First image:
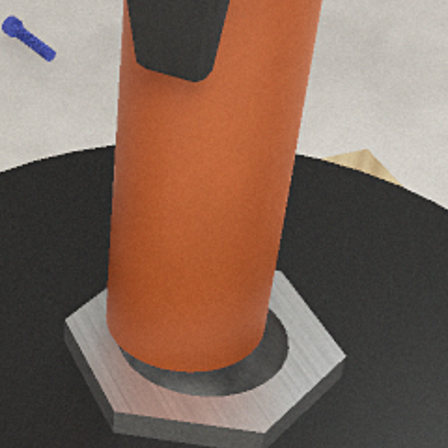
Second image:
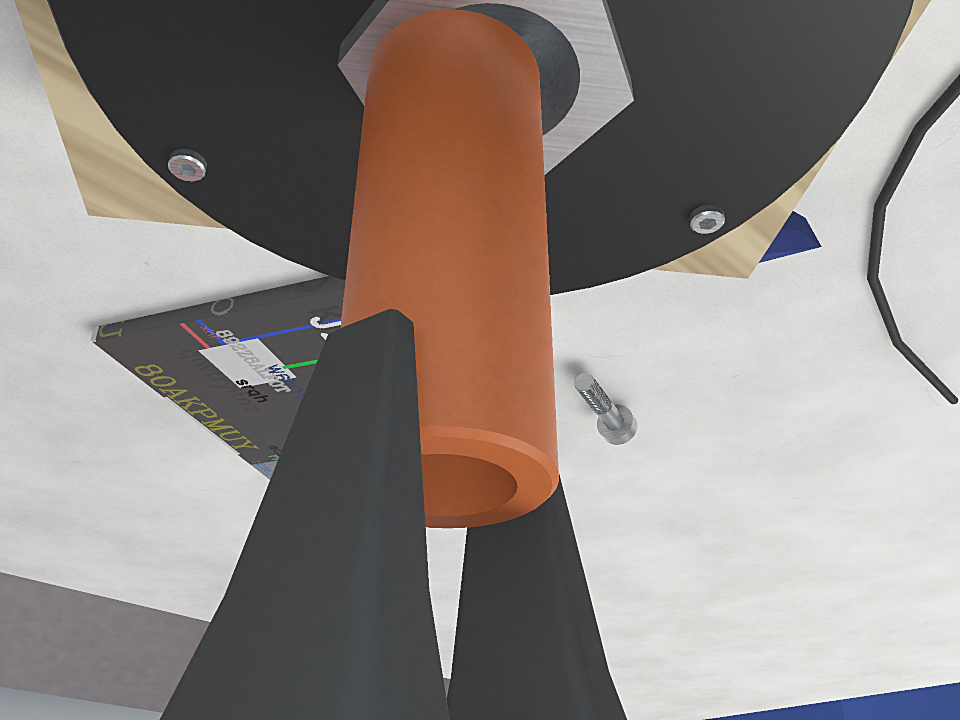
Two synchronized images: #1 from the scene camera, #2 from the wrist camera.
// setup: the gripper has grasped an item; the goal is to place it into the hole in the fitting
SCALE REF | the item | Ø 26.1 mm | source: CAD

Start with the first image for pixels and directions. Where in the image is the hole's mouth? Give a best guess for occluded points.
(202, 337)
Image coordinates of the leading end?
(184, 318)
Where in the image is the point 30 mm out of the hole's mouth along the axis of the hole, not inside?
(222, 184)
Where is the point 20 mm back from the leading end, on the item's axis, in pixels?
(196, 220)
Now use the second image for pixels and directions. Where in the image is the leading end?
(454, 84)
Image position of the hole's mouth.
(488, 83)
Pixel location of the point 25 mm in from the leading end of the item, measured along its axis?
(450, 207)
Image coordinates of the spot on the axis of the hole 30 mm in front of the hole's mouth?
(489, 234)
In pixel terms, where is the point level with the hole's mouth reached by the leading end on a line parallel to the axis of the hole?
(454, 83)
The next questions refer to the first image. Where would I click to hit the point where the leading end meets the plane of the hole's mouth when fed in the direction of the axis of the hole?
(184, 318)
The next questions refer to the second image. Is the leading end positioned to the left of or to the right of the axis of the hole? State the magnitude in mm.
5.3 mm left
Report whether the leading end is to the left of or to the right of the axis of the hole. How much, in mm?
5.3 mm left
